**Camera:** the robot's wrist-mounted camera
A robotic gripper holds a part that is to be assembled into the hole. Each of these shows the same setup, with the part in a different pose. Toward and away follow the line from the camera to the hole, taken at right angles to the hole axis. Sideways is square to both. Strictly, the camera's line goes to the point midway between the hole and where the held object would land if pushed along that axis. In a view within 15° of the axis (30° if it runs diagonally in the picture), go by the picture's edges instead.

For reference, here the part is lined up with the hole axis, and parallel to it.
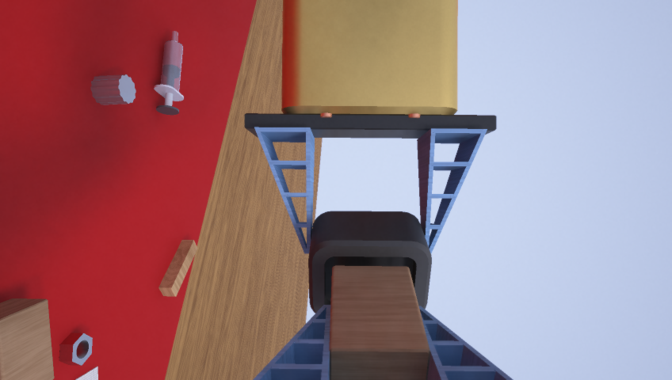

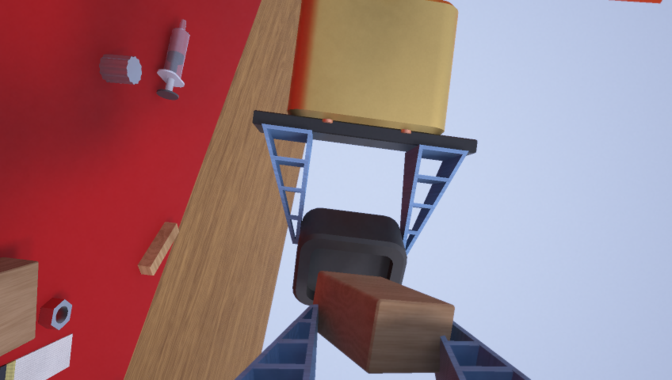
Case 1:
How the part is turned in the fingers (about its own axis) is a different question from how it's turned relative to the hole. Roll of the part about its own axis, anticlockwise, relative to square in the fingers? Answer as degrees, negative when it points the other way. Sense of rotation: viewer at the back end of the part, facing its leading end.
-10
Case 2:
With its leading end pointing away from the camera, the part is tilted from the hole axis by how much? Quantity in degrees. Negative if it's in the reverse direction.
21
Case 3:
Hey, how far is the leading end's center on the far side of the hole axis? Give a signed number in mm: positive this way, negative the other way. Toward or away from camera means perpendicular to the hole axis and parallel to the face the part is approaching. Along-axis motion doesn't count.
-3
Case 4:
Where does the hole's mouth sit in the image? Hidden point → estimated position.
[348, 278]
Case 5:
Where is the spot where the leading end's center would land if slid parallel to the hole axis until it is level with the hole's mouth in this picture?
[346, 272]
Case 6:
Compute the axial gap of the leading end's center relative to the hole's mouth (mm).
19 mm

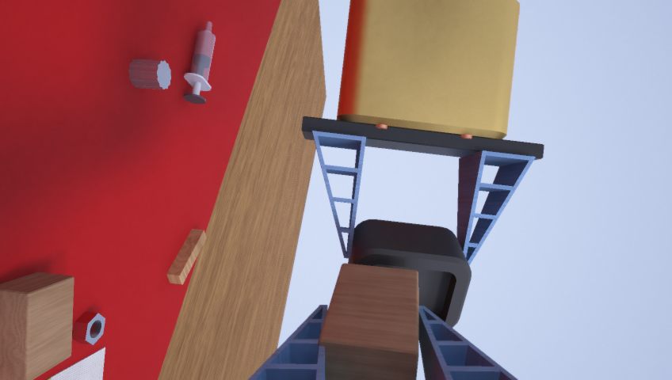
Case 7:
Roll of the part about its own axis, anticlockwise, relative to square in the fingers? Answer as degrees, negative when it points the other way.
0
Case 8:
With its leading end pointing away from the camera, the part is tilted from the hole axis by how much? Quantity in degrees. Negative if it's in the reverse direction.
2
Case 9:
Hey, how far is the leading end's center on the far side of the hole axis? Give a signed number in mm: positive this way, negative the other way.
-8
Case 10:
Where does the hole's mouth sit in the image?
[407, 296]
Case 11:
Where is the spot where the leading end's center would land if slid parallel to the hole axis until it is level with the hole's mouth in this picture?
[377, 282]
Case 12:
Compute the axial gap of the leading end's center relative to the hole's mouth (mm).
4 mm

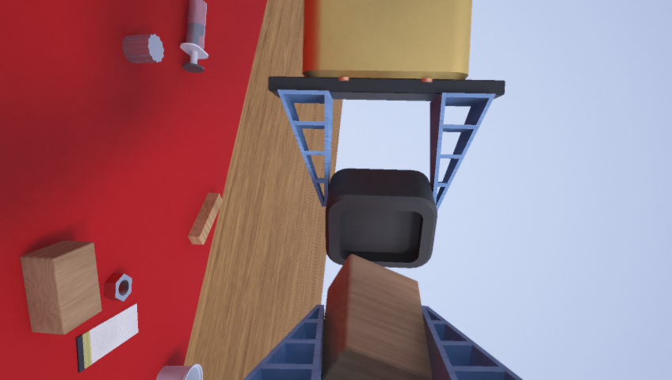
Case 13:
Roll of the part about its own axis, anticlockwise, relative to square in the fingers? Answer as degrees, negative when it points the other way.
-25
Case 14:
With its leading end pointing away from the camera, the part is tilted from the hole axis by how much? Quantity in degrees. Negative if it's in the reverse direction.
0
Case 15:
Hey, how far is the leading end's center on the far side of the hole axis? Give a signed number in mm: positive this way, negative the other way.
4
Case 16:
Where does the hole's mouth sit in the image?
[379, 236]
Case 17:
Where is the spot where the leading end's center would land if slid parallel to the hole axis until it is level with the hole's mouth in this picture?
[371, 245]
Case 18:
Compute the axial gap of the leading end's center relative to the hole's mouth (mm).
25 mm

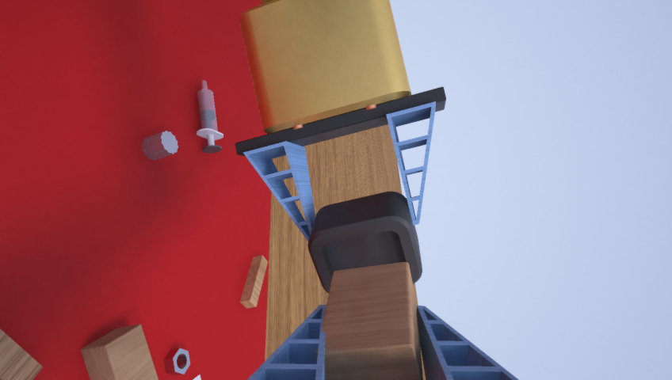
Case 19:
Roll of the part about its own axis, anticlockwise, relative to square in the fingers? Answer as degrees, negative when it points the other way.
14
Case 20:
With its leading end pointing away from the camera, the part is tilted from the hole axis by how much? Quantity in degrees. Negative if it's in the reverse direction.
1
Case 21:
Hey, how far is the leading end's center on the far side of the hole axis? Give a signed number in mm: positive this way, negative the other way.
-5
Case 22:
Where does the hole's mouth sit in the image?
[365, 262]
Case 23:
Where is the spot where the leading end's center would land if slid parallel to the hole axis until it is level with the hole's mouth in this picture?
[376, 252]
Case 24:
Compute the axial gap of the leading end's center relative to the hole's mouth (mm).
24 mm

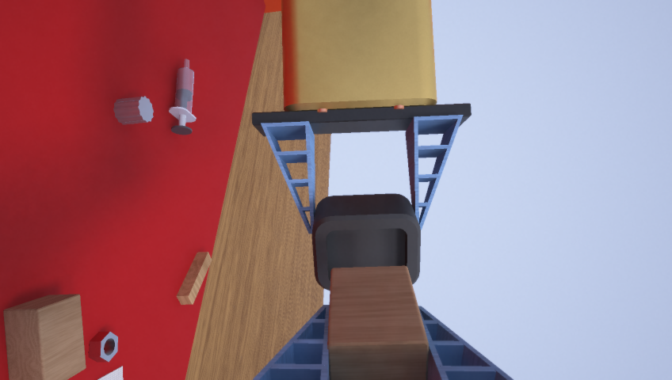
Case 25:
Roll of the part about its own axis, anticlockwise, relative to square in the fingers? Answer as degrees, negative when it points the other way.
3
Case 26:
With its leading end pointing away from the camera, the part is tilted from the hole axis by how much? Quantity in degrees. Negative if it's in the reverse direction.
0
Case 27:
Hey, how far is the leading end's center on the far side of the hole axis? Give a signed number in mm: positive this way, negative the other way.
1
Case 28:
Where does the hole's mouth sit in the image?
[367, 257]
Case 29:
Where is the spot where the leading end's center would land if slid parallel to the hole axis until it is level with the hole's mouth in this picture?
[366, 259]
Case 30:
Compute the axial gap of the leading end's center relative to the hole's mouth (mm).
23 mm

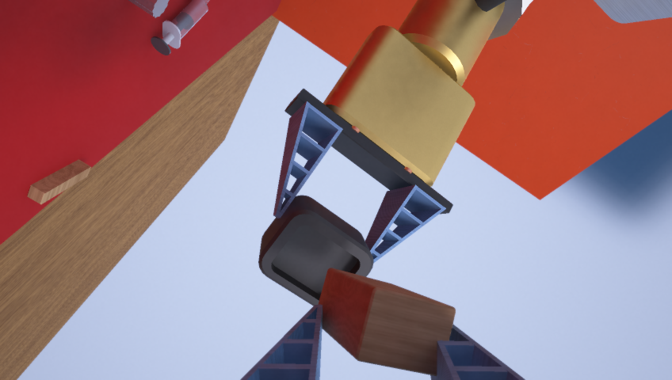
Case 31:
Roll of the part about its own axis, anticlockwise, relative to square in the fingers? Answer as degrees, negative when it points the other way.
-16
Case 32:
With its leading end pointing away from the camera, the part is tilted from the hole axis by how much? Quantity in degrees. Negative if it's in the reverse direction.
13
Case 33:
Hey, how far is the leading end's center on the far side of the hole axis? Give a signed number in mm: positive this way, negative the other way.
4
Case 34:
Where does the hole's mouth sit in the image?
[316, 265]
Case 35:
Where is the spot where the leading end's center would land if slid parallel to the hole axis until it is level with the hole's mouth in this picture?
[343, 266]
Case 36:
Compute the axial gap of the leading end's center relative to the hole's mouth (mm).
31 mm

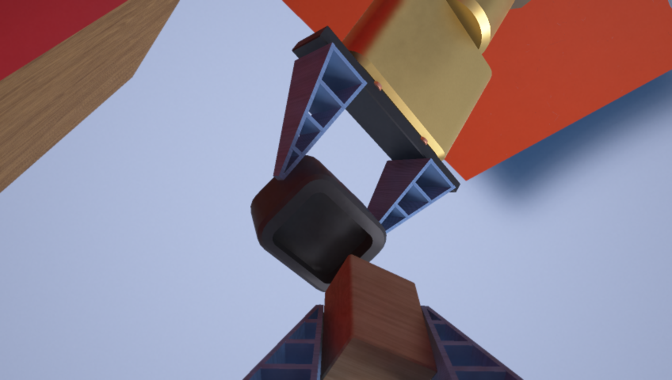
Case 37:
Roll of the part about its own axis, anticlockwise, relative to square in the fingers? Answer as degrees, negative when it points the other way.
-27
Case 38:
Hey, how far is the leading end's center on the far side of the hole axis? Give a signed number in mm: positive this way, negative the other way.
21
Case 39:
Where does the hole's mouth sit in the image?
[324, 240]
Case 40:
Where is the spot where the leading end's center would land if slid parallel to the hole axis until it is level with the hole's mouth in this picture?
[359, 271]
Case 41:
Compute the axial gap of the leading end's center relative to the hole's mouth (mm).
12 mm
